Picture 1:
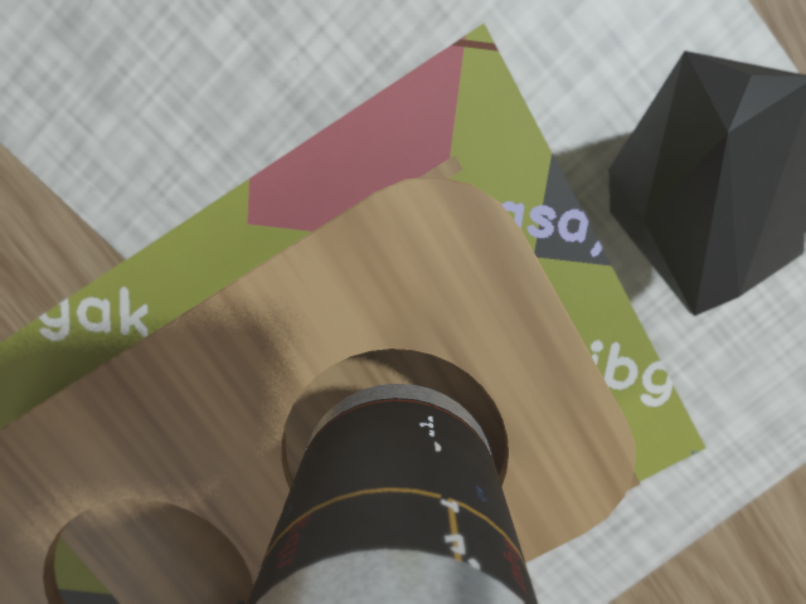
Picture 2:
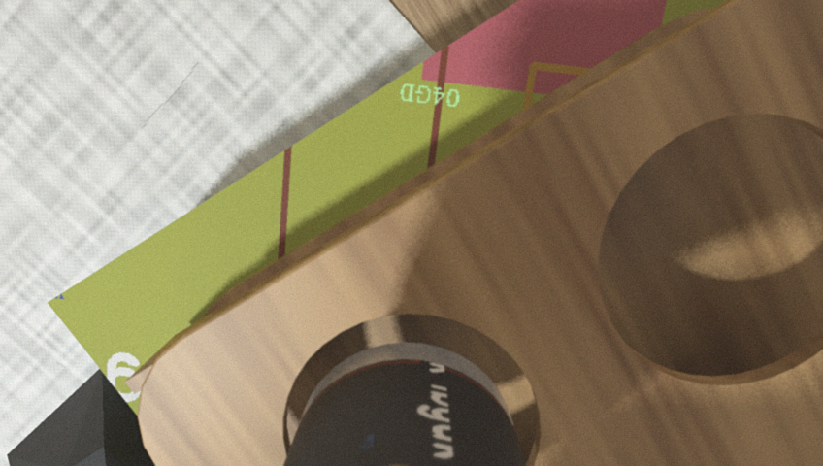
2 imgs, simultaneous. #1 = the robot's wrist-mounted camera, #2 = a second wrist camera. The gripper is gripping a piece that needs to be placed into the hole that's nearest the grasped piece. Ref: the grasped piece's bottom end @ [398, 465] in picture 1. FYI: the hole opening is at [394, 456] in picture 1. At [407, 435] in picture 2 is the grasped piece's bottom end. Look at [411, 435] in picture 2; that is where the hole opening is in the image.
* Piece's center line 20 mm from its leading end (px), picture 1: [396, 533]
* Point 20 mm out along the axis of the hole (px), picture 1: [391, 521]
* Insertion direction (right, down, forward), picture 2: [0.01, -0.23, 0.97]
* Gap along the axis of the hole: 1.5 mm
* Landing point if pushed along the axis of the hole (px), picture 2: [407, 430]
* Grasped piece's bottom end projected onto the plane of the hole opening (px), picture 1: [398, 461]

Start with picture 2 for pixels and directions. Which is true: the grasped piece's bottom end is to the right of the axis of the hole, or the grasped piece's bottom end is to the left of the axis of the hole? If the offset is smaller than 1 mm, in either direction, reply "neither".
neither

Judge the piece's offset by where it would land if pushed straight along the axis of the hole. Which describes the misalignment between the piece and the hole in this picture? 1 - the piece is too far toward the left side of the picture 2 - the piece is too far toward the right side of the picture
1

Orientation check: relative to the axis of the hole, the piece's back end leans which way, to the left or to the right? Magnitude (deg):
0 deg

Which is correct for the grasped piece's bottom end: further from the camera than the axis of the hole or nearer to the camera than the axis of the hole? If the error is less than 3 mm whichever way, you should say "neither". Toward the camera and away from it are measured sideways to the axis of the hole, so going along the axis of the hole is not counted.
neither

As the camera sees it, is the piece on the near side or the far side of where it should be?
the near side
